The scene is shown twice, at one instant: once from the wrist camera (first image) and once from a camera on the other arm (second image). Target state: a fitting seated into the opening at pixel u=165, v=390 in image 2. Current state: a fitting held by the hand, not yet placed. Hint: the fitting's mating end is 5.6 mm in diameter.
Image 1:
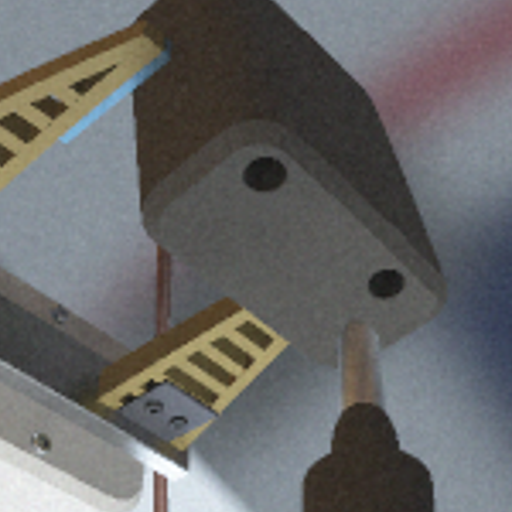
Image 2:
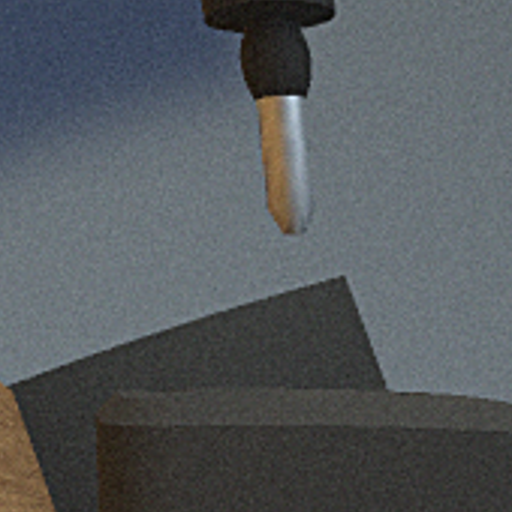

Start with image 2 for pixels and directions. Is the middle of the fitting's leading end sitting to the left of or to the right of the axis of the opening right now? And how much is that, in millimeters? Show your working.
Leading end at (294, 235), opening at (165, 390)
Gap along the axis ≈ 18.5 mm
Pushed straight in, it lands at (296, 390)
Its miss has a component of 130.9 px to the right
Scale that way ≈ 8.69 px/mm
Offset = 130.9 / 8.69 = 15.1 mm
Answer: right, 15.1 mm
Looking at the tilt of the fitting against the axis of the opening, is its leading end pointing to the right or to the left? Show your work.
Leading end at (294, 235)
20 mm back along its center line: (277, 70)
If it were straight, that would be at (287, 75)
The difference has a component of 11.5 px to the left
At about 8.77 px/mm, that's 11.5 / 8.77 = 1.3 mm
Its rear end leans asin(1.3 / 20) = 4° that way, so its leading end points to the right
Answer: right
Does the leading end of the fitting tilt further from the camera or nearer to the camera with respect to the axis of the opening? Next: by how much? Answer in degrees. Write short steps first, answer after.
If it were straight, the fitting would be seen about 98° from end-on
It's seen about 91° from end-on
Its rear end leans 98 - 91 = 7° nearer to the camera, so its leading end points further from the camera
Answer: further, 7°
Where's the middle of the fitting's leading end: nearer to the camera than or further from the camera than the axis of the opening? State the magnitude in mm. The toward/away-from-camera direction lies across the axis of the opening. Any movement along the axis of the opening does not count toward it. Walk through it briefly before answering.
Image 2: leading end at (294, 235), opening at (165, 390)
Image 1: leading end at (356, 325), opening at (265, 175)
Let g be the gap along the axis, d the offset away from image 2's camera, and s the offset to the right in image 2
s ≈ 15.1 mm
In image 2 it looks 18.6 mm out along the axis: 1.0 g + 0.05 d = 18.6
In image 1 it looks 7.4 mm across the axis (right is positive): 0.94 d + 0.33 s = 7.4
Solving: g = 18.5 mm, d = 2.6 mm
Answer: further, 2.6 mm
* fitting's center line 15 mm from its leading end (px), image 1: (362, 410)
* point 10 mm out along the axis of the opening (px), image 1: (275, 218)
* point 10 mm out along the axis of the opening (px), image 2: (163, 304)
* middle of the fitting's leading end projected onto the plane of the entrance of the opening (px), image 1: (332, 238)
